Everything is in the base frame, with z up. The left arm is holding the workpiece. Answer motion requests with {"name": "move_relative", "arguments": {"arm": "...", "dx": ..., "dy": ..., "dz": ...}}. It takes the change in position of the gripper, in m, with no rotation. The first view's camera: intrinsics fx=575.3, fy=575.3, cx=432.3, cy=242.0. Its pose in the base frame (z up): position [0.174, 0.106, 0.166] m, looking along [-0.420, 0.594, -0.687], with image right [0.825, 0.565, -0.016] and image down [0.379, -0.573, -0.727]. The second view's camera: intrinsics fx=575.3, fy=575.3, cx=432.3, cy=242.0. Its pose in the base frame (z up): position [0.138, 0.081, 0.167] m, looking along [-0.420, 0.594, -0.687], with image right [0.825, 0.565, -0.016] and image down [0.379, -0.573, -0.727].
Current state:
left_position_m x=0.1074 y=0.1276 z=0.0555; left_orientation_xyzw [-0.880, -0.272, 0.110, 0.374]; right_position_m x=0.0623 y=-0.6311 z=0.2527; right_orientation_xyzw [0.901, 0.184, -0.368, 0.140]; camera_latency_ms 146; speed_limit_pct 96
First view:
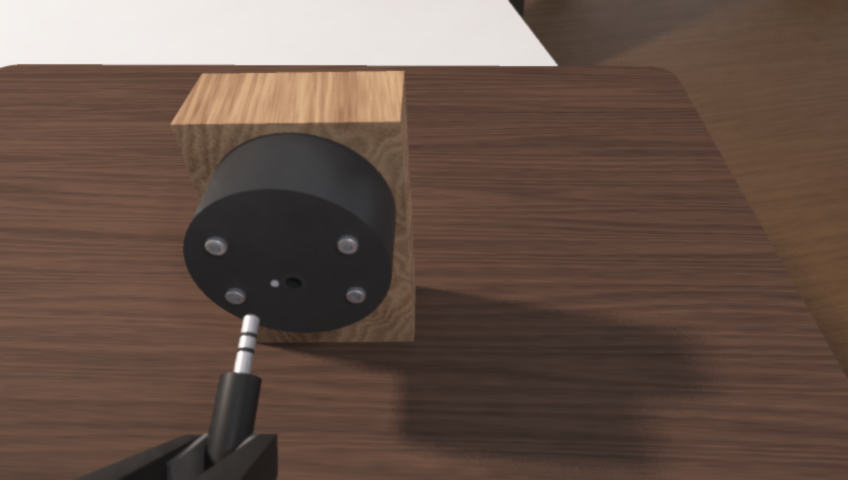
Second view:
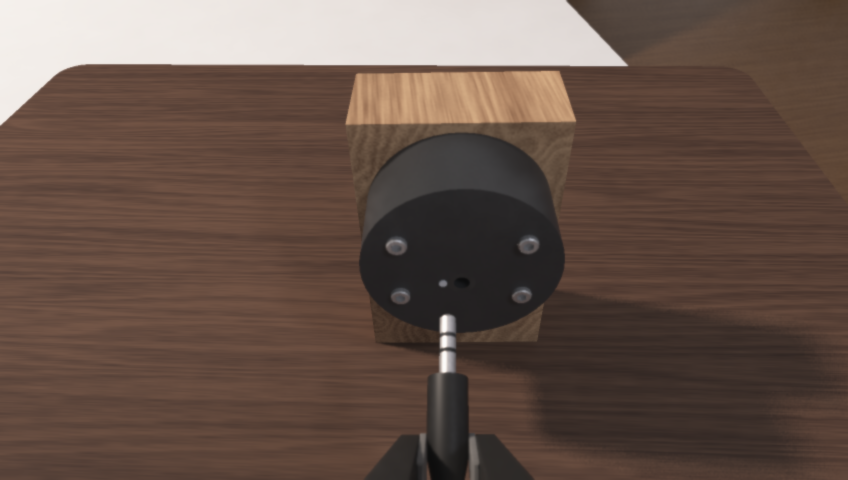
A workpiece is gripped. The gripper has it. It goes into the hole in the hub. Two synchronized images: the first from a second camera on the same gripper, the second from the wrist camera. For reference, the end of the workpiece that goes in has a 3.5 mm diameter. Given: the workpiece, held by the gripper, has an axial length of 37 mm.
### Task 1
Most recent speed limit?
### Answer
96%
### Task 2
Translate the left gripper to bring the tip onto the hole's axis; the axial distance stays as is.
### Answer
{"name": "move_relative", "arguments": {"arm": "left", "dx": 0.0033, "dy": 0.0022, "dz": -0.0101}}
